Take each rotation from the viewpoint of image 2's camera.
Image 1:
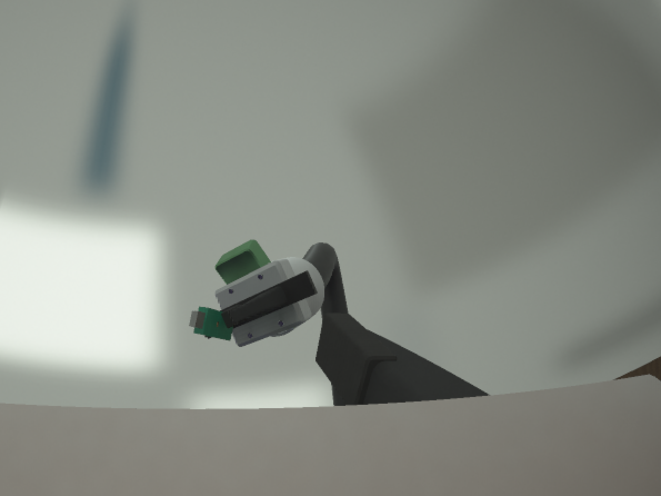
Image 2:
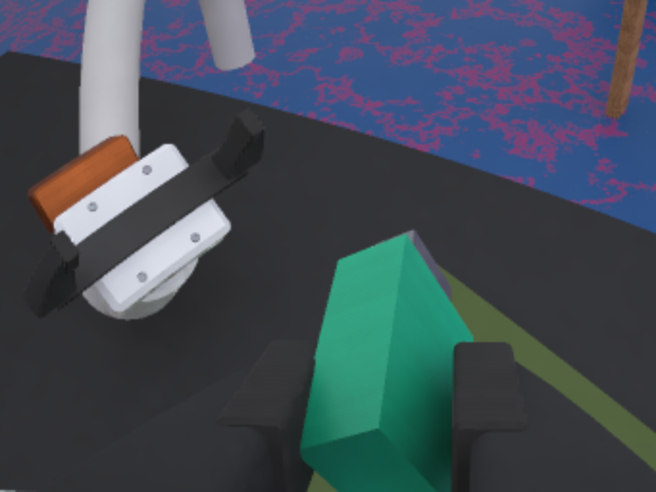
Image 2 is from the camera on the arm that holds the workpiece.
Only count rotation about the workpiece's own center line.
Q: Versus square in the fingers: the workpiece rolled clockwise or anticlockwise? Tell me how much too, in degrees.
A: Anticlockwise, 26.3°

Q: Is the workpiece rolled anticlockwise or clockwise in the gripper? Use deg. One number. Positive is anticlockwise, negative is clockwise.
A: 26.3
